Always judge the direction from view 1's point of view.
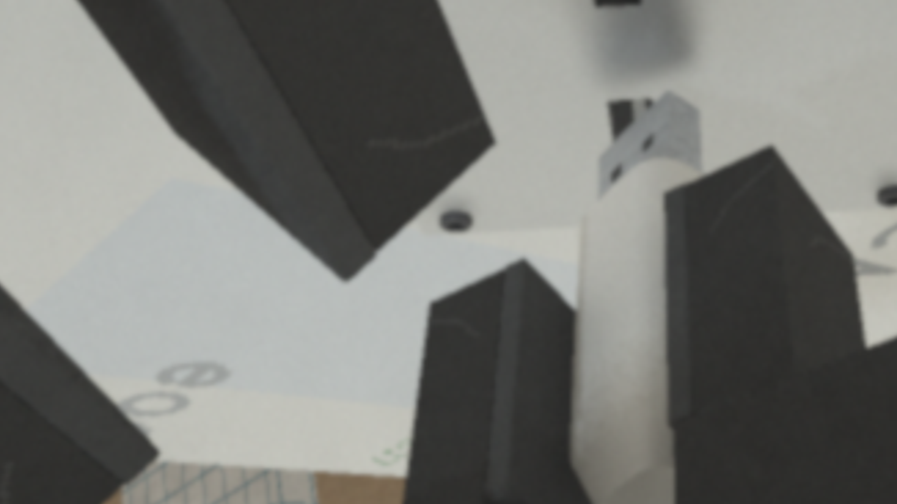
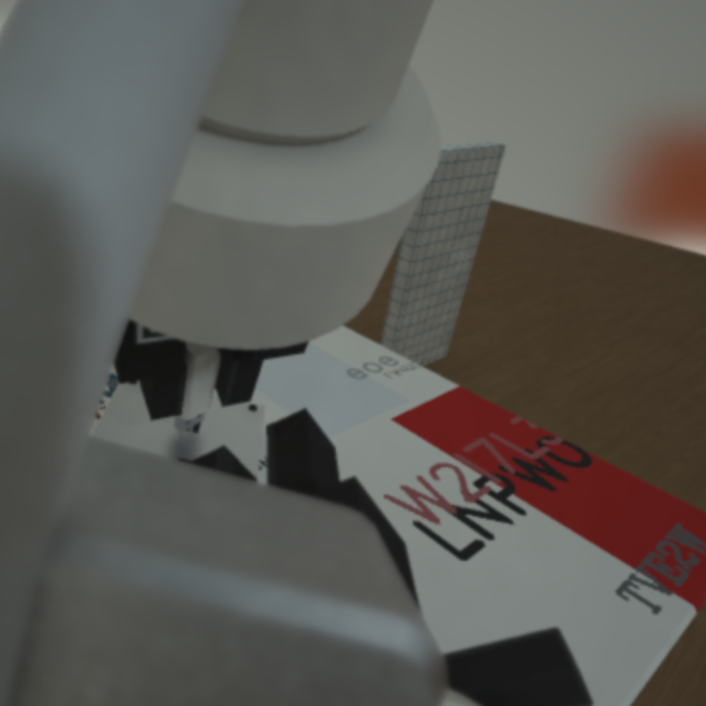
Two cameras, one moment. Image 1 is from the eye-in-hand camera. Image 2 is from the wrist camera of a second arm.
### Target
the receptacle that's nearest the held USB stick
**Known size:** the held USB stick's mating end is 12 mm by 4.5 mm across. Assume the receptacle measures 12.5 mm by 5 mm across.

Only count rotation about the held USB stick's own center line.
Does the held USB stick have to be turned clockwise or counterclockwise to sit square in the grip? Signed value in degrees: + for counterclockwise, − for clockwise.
-19
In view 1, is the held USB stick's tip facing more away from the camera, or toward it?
away
